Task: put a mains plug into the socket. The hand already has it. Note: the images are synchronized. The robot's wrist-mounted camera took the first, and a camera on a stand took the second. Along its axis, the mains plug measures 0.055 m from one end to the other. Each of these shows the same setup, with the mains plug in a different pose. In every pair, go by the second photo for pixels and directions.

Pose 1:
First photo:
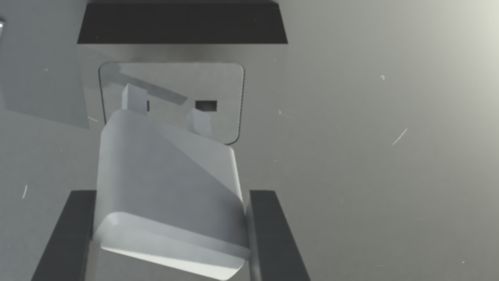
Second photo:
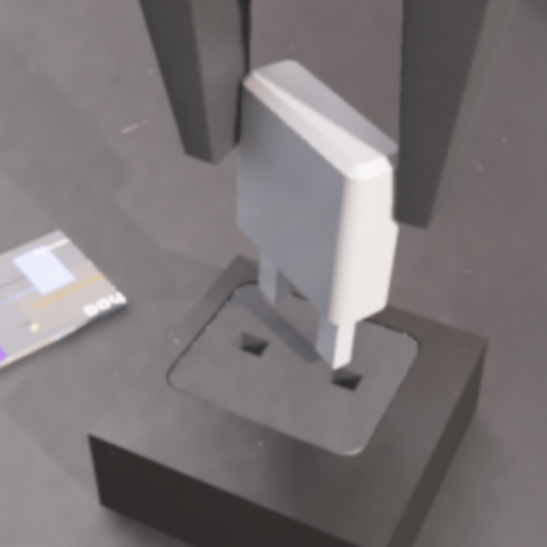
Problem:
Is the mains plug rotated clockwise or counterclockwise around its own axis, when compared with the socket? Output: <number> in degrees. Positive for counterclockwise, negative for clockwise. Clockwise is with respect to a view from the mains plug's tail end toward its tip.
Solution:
-29
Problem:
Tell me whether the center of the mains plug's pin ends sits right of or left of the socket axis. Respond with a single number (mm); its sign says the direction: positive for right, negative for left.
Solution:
1
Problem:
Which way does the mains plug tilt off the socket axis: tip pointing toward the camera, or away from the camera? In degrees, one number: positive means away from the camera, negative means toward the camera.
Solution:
0
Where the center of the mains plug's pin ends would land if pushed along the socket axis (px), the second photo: (302, 340)

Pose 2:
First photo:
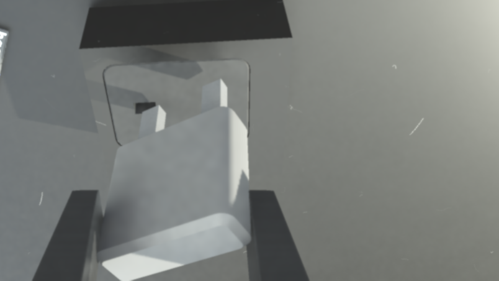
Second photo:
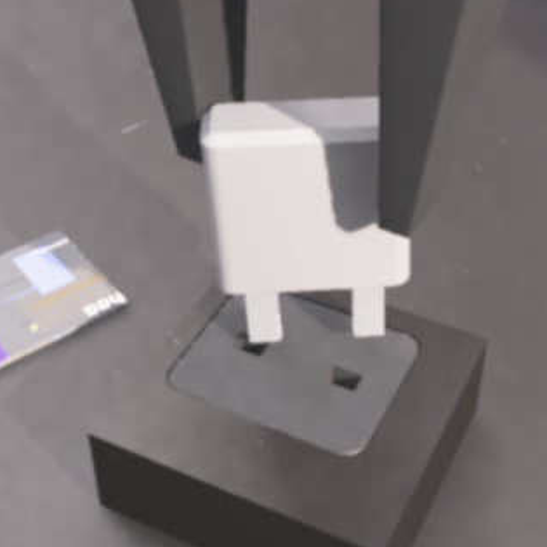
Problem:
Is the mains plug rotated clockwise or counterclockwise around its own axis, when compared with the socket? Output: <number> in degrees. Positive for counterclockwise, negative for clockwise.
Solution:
28
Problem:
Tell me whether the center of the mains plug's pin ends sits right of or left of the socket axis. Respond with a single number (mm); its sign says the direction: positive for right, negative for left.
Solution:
4
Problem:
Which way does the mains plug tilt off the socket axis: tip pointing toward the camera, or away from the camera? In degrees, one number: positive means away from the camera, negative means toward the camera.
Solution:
-1
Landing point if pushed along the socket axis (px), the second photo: (316, 345)

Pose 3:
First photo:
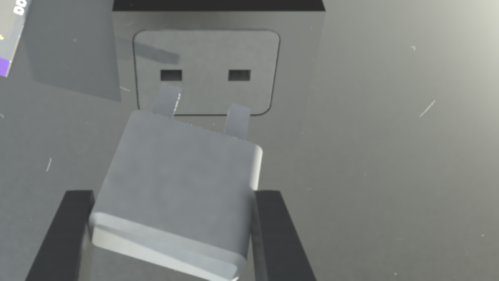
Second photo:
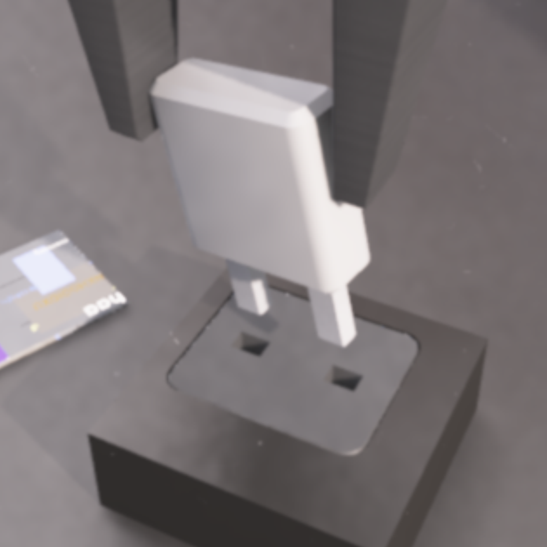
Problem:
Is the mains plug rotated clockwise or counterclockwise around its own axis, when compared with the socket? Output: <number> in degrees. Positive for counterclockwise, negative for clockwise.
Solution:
-12
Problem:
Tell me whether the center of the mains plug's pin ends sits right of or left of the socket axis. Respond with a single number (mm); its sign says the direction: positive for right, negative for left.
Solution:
0
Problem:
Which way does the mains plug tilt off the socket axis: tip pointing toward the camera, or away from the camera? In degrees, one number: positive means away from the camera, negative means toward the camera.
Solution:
-5
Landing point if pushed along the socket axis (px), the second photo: (295, 360)
